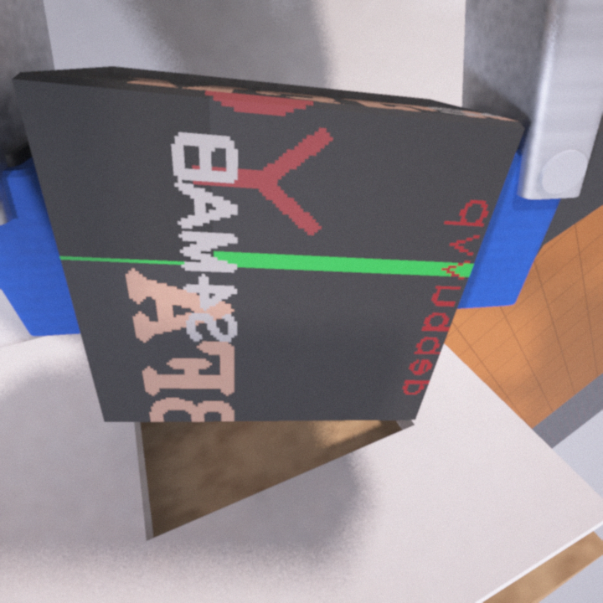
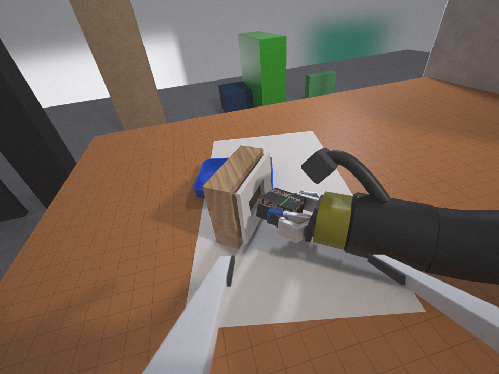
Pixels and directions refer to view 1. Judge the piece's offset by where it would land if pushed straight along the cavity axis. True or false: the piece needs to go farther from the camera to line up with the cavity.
False
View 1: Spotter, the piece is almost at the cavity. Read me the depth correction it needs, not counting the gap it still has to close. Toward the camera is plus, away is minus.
+1.3 mm
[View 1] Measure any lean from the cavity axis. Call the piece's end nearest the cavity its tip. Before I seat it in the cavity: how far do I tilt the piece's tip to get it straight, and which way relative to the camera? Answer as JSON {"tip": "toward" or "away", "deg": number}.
{"tip": "away", "deg": 6}
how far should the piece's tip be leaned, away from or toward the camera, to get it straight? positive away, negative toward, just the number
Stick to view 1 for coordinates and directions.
+6°
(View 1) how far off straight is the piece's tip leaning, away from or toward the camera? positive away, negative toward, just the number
-6°
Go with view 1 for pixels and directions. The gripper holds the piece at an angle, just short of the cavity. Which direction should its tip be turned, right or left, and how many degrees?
Right, 7 degrees
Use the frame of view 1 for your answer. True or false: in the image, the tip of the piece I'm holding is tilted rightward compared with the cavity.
False
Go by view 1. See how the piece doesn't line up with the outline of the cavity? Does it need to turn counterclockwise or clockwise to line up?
counterclockwise
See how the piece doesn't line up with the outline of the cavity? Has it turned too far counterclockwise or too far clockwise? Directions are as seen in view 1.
clockwise
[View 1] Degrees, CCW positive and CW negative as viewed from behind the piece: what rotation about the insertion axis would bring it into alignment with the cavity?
19°
